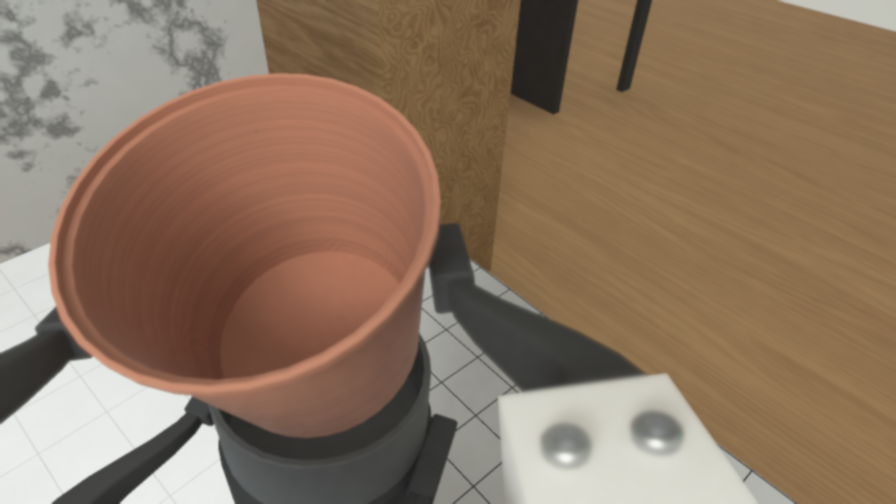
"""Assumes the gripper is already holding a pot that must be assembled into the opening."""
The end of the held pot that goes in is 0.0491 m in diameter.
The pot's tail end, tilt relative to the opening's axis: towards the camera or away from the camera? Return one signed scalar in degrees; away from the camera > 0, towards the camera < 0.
-17

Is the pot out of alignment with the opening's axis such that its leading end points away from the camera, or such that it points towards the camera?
Away

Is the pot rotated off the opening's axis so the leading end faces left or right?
Right

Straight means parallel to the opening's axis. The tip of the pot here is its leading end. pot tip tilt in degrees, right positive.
10

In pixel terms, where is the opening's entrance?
[322, 366]

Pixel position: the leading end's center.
[319, 335]

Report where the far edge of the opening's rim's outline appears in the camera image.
[314, 296]

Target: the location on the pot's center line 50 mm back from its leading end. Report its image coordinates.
[255, 218]

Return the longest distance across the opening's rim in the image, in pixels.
212 px

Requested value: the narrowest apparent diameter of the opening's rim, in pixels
162 px

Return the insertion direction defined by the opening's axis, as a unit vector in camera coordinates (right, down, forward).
[-0.07, 0.76, 0.64]

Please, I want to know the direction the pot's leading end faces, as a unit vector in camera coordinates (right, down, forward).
[0.03, 0.52, 0.85]

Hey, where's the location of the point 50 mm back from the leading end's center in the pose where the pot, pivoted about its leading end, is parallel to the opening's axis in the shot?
[299, 157]

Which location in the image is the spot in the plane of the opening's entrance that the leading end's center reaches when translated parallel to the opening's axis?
[322, 366]
